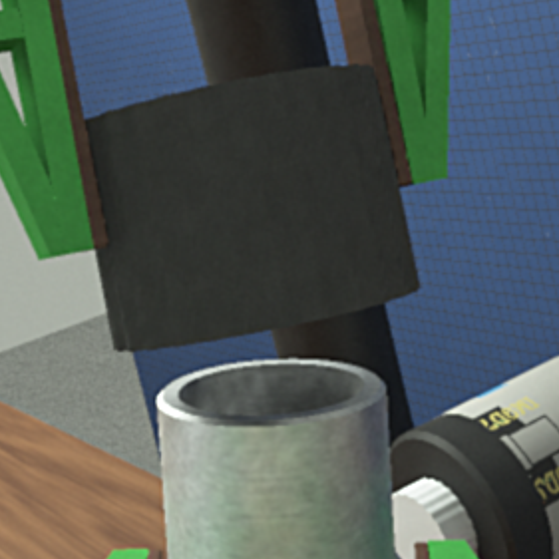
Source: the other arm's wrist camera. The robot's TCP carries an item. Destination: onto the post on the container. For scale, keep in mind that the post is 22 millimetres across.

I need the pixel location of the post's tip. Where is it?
(270, 387)
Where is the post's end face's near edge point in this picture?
(272, 419)
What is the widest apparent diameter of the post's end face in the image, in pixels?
219 px
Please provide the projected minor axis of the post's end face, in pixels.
60 px
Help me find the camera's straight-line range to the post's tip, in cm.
12.8 cm
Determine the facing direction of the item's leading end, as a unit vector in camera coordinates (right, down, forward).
[0.20, 0.98, -0.08]
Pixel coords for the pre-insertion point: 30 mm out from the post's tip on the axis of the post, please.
(251, 77)
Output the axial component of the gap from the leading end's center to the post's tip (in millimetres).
7.6 mm
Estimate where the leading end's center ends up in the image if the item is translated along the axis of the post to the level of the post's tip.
(272, 397)
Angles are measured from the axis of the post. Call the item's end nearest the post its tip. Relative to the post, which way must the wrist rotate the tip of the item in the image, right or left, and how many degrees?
Left, 8 degrees
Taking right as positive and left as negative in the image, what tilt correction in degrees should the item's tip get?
-8°
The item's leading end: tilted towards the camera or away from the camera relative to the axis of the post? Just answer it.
Towards
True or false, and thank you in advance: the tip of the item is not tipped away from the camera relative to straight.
True
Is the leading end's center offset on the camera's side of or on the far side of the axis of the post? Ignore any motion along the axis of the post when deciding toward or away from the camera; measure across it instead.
Camera's side
